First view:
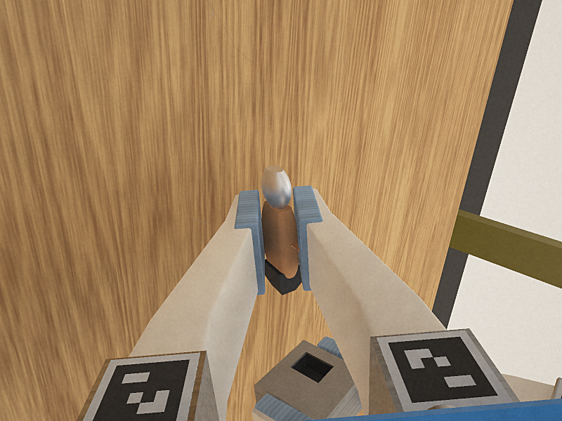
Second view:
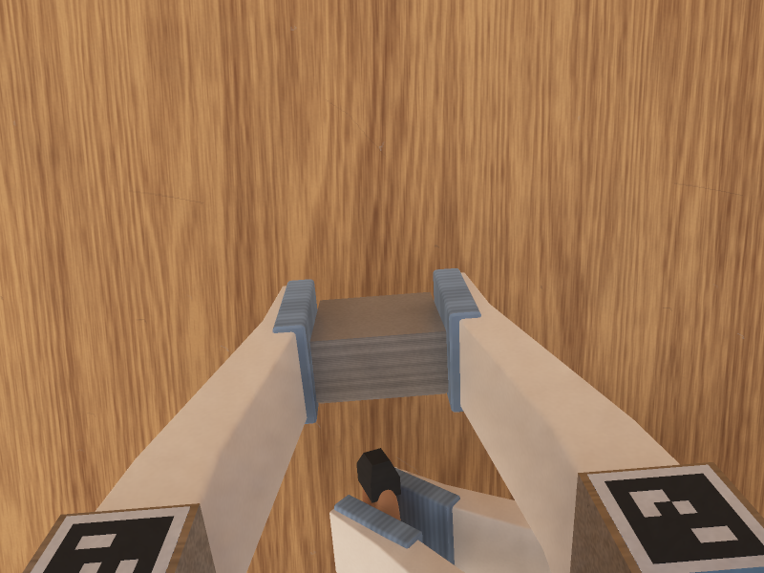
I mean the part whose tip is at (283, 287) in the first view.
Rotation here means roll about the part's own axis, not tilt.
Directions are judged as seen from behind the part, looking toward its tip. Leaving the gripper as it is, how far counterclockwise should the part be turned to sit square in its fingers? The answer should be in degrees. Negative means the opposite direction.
-28
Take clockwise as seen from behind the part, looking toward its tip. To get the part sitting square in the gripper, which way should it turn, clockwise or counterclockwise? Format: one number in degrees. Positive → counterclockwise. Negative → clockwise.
-28
